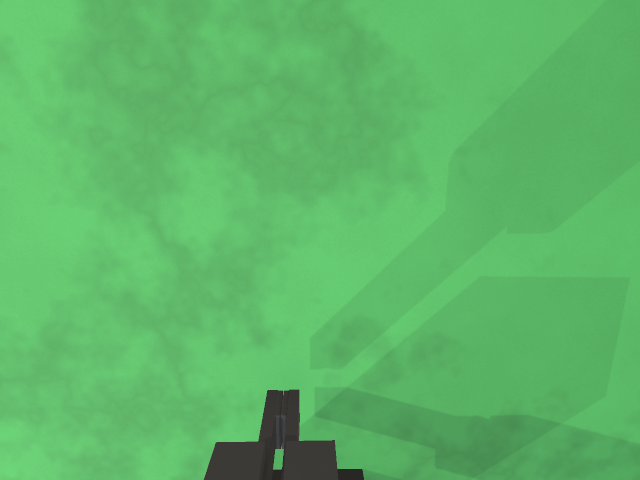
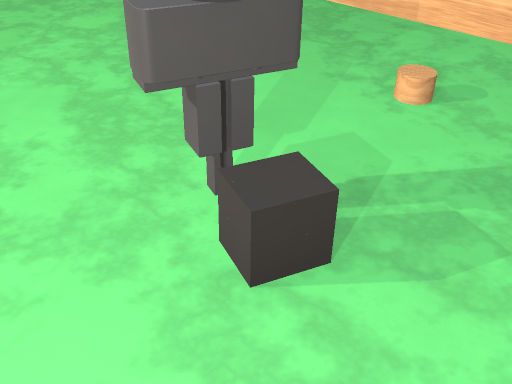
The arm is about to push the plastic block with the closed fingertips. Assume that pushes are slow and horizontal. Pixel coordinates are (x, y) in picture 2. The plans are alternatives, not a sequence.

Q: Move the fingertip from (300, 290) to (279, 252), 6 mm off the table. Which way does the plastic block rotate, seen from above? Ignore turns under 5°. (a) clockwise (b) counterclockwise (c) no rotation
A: c

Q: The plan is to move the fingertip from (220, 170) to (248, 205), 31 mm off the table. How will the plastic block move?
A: It slides, and turns counterclockwise by about 20° (seen from above).

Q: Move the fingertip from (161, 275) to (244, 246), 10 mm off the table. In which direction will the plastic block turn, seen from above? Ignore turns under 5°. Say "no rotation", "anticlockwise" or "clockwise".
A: no rotation

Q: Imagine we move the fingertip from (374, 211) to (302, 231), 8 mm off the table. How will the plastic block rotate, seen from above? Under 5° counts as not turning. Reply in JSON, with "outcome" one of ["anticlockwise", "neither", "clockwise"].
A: {"outcome": "neither"}

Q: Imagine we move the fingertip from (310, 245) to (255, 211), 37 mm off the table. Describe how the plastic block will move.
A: It slides, and turns clockwise by about 25° (seen from above).

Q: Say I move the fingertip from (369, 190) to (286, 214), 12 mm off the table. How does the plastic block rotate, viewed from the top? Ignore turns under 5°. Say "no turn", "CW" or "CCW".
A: CCW

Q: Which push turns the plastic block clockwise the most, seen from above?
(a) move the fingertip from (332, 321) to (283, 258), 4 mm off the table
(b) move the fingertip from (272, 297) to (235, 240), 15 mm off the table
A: (b)
